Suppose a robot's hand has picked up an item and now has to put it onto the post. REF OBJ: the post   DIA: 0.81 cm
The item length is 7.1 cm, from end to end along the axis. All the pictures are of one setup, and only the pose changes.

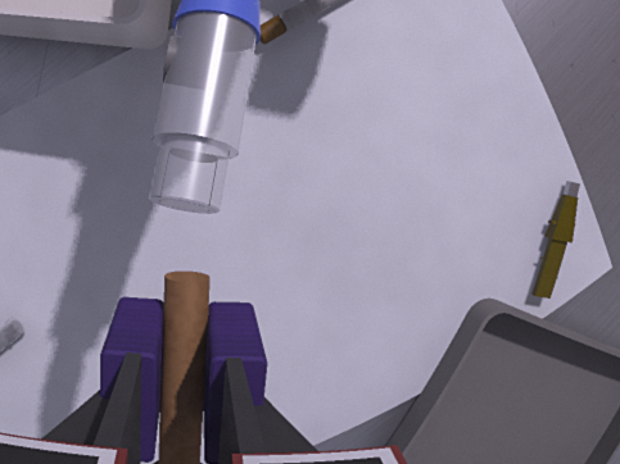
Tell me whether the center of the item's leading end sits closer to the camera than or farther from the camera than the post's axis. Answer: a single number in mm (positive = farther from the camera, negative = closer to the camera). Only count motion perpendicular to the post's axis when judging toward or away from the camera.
-2
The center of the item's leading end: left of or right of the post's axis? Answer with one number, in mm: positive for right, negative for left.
-1
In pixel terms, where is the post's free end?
(187, 276)
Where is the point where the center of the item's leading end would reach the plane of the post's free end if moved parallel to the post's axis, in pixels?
(180, 278)
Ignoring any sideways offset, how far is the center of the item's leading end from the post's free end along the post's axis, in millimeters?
13 mm

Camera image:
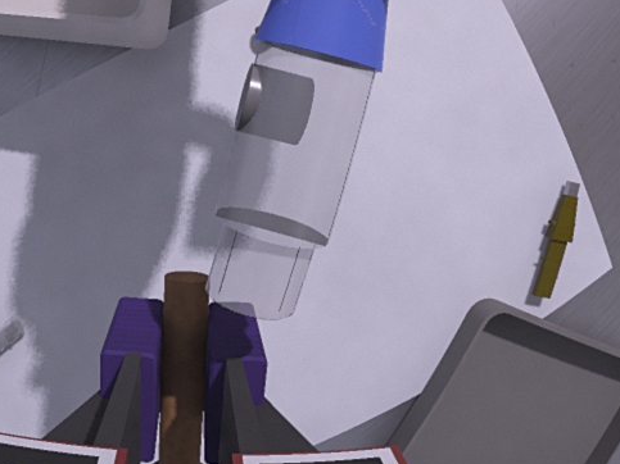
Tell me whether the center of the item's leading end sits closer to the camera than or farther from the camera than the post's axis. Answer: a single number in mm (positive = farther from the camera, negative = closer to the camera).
-25
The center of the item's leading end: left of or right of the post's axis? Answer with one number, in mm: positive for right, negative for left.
10
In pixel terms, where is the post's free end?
(187, 276)
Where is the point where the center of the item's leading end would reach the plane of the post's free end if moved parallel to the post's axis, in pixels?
(248, 324)
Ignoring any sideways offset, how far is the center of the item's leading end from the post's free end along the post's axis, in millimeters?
4 mm

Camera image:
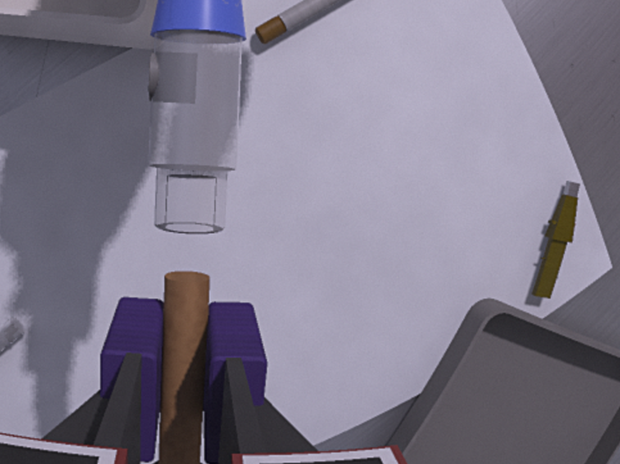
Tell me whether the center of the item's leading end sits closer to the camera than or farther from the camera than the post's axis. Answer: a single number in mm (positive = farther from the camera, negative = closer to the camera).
0
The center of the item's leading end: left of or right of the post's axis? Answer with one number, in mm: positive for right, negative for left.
0
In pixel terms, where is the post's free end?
(187, 276)
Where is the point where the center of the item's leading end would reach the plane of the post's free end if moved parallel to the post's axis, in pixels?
(187, 276)
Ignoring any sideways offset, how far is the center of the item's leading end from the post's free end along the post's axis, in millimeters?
9 mm
